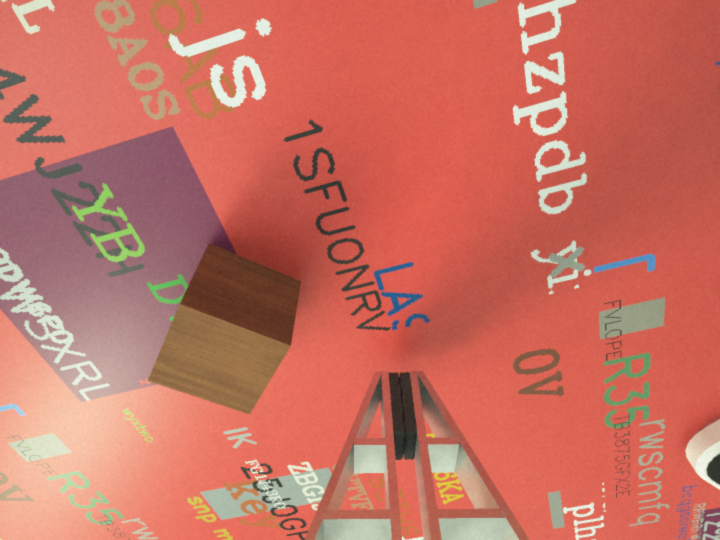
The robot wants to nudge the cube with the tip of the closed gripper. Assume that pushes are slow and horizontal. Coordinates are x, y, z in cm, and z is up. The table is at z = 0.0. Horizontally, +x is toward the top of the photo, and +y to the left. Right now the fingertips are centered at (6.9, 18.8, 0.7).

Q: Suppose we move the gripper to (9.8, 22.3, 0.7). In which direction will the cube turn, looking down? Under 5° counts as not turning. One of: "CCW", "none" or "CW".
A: CCW
